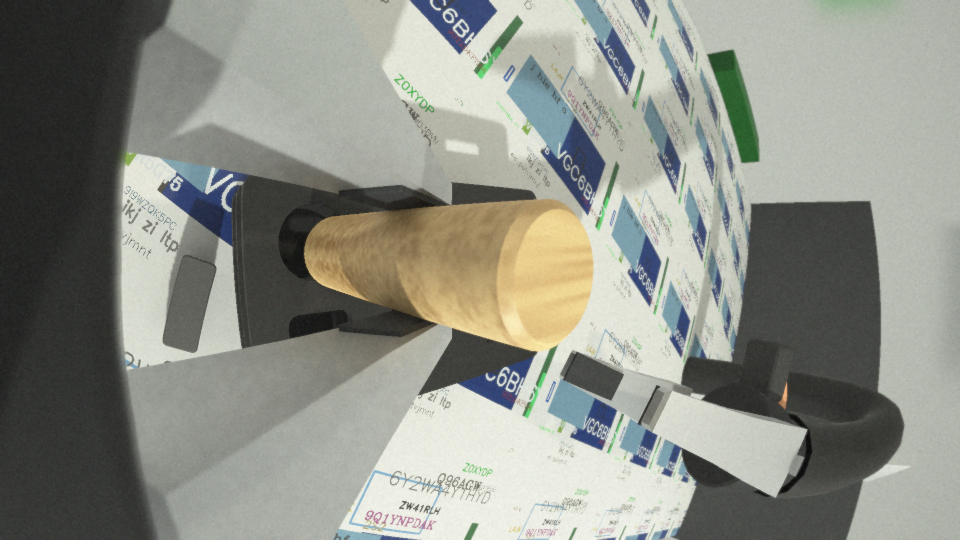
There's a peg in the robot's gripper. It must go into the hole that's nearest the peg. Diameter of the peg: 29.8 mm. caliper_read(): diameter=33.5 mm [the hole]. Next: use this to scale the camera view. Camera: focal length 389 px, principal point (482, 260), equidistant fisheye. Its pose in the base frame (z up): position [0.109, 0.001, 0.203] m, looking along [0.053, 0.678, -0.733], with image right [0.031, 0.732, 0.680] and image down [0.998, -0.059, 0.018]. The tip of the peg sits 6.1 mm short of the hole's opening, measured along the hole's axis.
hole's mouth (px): (316, 242)
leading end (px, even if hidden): (336, 252)
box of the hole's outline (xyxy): [278, 202, 351, 281]
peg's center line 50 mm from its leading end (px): (396, 259)
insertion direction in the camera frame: [-0.68, -0.02, 0.73]
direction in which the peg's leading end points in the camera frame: [-0.68, -0.06, 0.73]
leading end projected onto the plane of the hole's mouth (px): (331, 252)
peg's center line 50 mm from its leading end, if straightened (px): (395, 252)

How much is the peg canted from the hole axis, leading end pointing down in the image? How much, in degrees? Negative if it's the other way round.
-2

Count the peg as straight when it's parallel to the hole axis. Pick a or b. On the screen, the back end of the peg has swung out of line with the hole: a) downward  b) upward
a

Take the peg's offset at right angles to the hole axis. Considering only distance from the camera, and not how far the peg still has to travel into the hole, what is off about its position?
It is too far from the camera

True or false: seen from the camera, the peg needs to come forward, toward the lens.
True

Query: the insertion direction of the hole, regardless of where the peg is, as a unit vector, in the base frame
[0.00, 0.00, -1.00]

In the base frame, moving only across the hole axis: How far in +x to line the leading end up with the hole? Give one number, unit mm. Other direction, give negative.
-5

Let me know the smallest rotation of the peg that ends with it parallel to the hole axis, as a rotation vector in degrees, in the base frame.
[0, -2, 0]
